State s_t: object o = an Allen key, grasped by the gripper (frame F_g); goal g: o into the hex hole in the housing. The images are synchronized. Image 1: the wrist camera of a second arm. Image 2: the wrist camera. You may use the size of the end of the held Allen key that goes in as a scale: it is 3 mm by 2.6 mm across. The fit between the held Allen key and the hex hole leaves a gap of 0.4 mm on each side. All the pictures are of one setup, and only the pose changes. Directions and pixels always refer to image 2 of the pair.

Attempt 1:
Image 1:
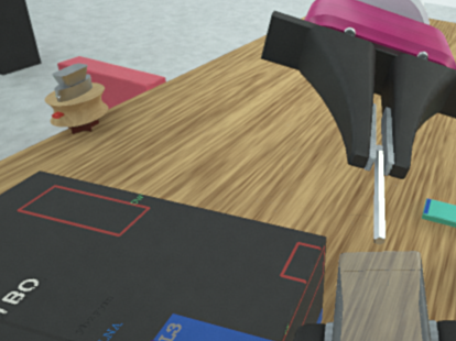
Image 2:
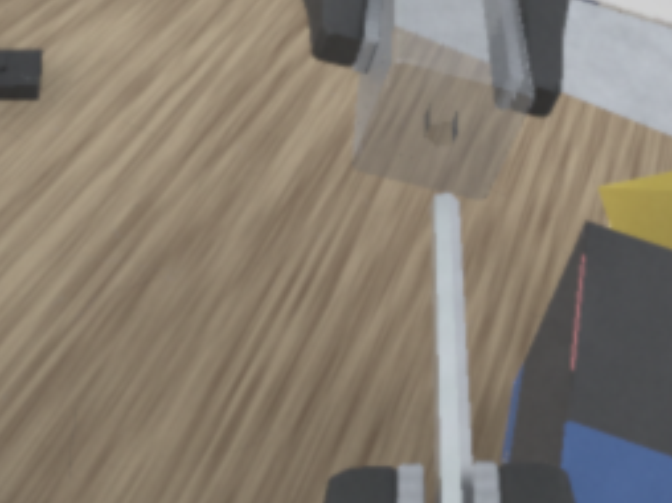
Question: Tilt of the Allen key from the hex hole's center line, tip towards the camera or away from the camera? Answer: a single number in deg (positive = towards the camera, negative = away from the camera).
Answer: 0.2
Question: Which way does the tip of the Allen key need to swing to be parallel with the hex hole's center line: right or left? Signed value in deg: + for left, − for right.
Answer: 0.3

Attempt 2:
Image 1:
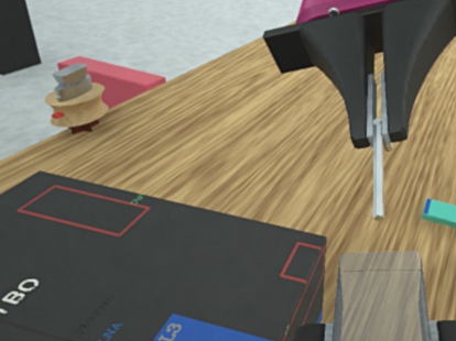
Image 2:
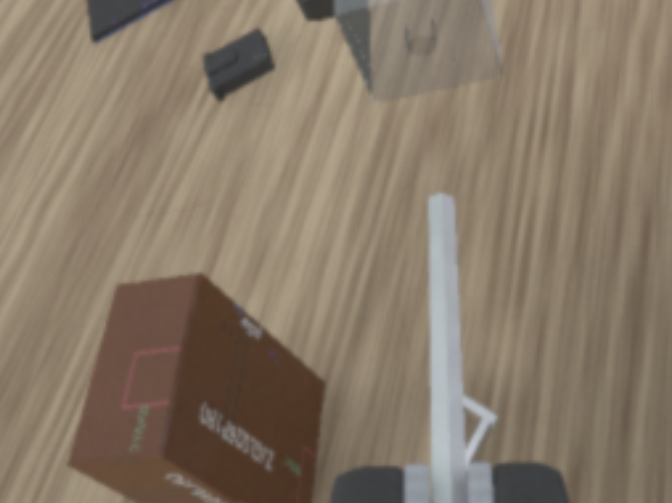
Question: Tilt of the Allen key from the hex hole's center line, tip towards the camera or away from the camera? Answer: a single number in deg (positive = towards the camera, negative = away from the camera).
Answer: -10.5
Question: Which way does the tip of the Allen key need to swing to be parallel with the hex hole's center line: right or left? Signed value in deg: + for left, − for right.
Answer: 2.4
